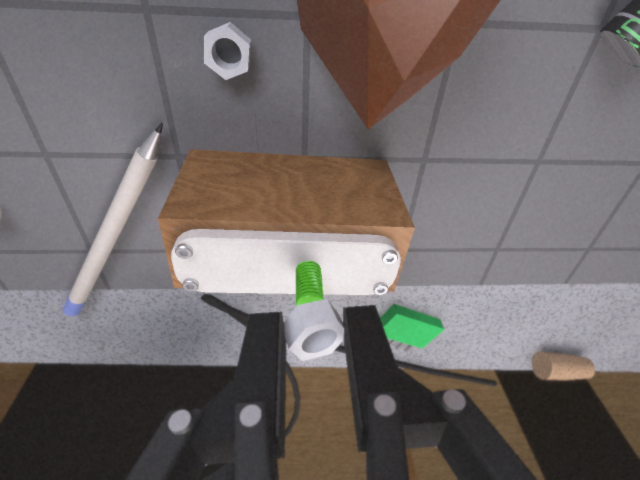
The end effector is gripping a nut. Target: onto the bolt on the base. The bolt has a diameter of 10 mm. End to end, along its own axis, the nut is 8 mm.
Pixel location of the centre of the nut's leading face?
[310, 318]
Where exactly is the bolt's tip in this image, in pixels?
[310, 305]
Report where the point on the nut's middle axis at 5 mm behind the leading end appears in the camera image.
[315, 331]
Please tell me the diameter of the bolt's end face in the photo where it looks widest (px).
28 px
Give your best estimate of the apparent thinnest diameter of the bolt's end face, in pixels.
18 px
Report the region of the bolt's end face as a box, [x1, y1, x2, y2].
[296, 296, 324, 314]
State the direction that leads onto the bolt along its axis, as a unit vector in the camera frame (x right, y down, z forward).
[-0.06, -0.64, 0.77]
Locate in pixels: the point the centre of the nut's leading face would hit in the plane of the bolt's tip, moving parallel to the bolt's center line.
[308, 291]
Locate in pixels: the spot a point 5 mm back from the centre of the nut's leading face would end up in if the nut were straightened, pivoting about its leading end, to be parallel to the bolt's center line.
[310, 332]
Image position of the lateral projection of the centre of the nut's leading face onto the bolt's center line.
[311, 332]
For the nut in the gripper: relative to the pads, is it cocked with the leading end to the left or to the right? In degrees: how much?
left, 16 deg
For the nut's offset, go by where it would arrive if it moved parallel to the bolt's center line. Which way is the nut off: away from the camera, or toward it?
toward
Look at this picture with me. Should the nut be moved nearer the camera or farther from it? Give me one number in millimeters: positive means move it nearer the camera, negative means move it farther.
-6.9 mm
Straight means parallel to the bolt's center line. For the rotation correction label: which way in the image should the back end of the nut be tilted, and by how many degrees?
Left, 16°
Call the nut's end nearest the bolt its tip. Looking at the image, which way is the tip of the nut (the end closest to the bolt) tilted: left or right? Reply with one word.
left
